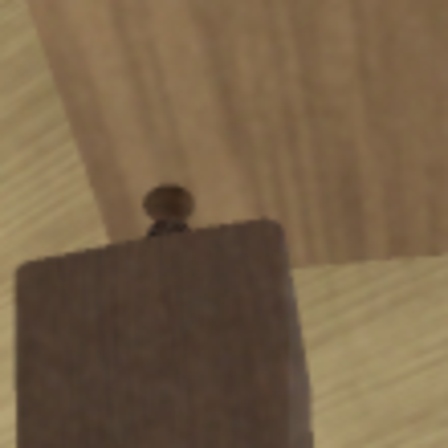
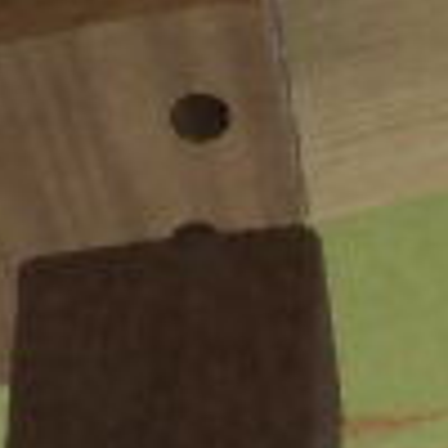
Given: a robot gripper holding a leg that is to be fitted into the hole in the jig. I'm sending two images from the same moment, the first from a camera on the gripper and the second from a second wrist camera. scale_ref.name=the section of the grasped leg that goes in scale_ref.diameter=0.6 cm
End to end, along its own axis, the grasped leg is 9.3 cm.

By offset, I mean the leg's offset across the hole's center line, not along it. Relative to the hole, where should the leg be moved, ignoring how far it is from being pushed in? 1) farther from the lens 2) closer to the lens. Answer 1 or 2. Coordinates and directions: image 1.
1
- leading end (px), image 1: (168, 235)
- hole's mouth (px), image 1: (169, 204)
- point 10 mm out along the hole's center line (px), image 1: (167, 248)
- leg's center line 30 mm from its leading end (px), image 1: (173, 405)
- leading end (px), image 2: (196, 240)
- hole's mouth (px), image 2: (200, 118)
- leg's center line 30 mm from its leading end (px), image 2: (186, 427)
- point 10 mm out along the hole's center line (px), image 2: (201, 163)
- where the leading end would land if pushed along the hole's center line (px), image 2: (195, 164)
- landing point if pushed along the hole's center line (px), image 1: (171, 165)

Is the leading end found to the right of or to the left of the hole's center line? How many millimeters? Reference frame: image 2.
left, 0.7 mm
